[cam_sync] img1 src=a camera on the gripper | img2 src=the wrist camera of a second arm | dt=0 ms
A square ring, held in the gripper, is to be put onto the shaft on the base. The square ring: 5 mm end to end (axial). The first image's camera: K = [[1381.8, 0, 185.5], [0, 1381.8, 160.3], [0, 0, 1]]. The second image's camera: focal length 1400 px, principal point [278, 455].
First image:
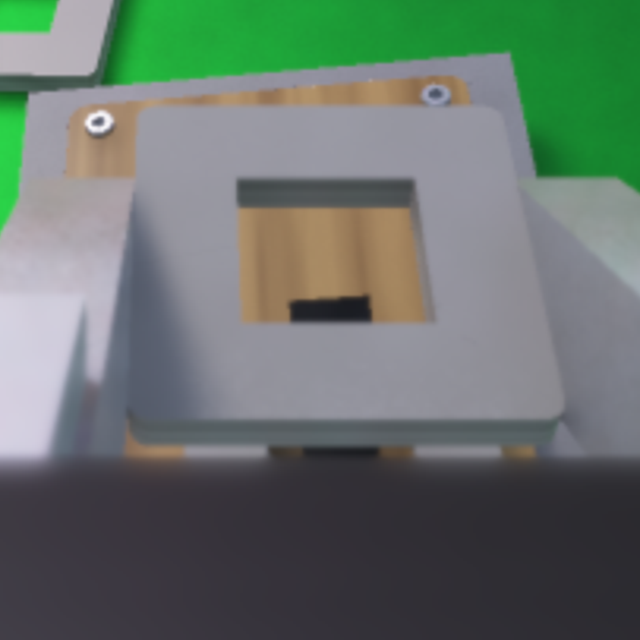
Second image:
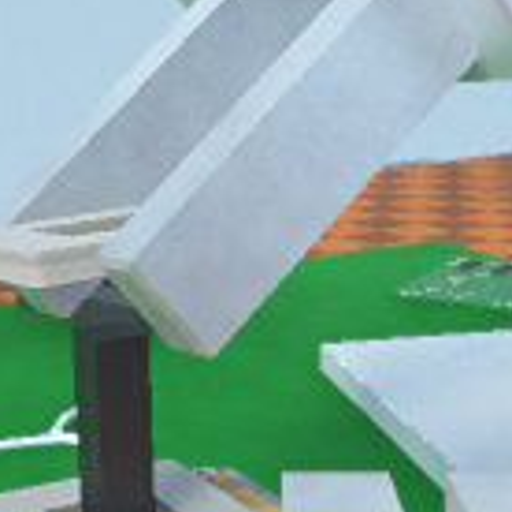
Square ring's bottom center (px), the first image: [328, 277]
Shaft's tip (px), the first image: [331, 331]
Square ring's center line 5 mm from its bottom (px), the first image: [331, 248]
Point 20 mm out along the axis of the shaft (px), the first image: [324, 225]
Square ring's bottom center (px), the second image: [111, 257]
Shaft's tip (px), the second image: [110, 331]
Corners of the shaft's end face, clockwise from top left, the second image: [71, 328], [124, 320], [149, 333], [95, 341]
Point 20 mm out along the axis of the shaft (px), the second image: [104, 204]
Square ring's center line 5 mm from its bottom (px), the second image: [107, 225]
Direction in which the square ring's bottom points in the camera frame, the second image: [0.10, 0.96, 0.27]
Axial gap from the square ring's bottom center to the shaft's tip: 11.7 mm
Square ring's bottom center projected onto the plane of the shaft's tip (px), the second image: [114, 330]
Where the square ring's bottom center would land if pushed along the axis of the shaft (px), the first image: [332, 337]
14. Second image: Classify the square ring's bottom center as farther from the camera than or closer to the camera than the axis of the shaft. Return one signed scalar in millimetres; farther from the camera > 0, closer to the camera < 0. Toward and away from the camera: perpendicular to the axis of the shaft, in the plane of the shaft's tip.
0.3
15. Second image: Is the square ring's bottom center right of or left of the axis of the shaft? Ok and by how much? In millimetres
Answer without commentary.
Right, 0.7 mm
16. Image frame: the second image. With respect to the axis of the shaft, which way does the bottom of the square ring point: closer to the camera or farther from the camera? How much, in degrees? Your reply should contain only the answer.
Closer, 5°
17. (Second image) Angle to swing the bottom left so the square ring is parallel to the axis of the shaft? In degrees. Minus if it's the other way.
5
